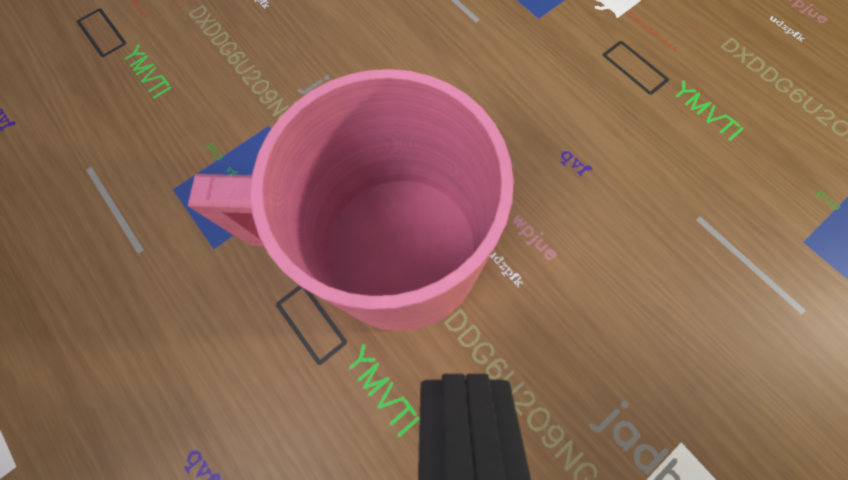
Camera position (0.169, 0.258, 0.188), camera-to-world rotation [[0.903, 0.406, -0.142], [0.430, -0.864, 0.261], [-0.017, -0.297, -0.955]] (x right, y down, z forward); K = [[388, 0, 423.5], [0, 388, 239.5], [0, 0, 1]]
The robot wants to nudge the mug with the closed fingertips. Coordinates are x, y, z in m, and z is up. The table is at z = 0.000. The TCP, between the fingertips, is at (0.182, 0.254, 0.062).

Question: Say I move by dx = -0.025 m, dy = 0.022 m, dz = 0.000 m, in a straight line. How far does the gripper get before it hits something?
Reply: About 0.022 m

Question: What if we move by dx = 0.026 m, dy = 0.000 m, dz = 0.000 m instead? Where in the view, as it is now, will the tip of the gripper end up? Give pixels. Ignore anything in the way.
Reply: (544, 433)

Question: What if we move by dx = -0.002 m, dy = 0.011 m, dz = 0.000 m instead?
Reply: (472, 357)

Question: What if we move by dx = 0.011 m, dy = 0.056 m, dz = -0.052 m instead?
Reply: (526, 278)

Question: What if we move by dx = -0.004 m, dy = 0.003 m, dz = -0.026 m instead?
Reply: (450, 374)
